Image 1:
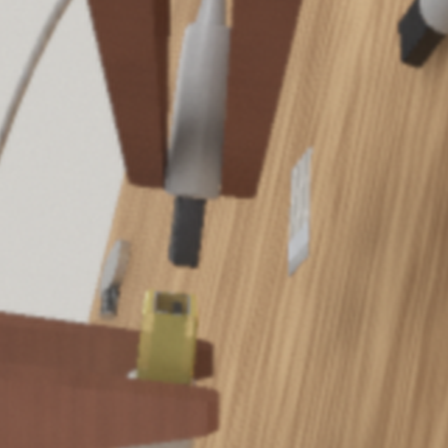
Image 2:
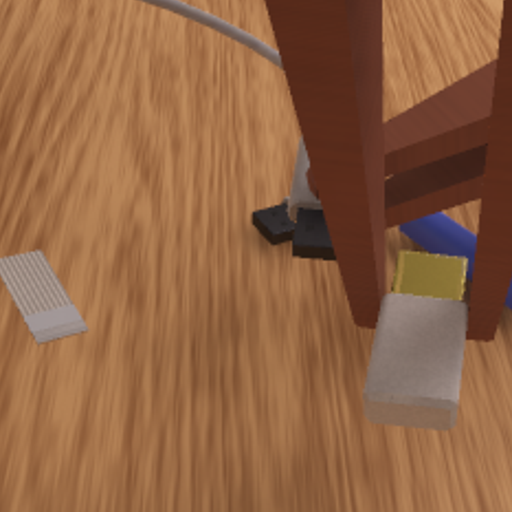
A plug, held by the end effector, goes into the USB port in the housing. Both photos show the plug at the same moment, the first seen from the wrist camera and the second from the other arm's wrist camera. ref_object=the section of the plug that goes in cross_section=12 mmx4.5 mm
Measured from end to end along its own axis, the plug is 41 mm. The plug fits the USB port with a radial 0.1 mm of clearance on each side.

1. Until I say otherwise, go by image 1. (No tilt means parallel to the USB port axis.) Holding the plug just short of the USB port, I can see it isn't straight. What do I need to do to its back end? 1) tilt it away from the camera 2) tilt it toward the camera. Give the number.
2
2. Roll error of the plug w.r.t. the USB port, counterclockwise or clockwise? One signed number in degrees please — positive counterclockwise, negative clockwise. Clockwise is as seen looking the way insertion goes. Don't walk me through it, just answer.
5
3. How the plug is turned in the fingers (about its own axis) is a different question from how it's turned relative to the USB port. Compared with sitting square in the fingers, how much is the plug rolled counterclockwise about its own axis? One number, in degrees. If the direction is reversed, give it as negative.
9
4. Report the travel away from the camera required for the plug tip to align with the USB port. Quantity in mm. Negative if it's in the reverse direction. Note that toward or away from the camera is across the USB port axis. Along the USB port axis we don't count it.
-26
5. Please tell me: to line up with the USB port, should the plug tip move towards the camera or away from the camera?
Towards
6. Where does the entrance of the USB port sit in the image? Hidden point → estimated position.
[171, 303]
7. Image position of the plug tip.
[182, 263]
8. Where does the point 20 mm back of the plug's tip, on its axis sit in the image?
[196, 151]
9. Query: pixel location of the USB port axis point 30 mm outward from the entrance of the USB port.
[194, 104]
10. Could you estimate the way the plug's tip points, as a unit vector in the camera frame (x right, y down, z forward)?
[-0.12, 0.99, 0.02]
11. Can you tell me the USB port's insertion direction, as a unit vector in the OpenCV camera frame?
[-0.13, 0.98, 0.12]
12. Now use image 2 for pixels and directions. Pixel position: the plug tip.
[318, 253]
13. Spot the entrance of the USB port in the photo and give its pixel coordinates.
[432, 264]
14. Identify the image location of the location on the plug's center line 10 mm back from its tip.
[323, 222]
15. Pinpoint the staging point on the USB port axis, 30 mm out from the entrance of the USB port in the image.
[446, 175]
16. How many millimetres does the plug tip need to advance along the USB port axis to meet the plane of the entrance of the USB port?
1 mm
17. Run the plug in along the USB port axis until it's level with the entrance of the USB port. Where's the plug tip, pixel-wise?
[318, 256]
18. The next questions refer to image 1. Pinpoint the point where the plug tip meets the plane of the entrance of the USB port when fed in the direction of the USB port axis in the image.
[181, 268]
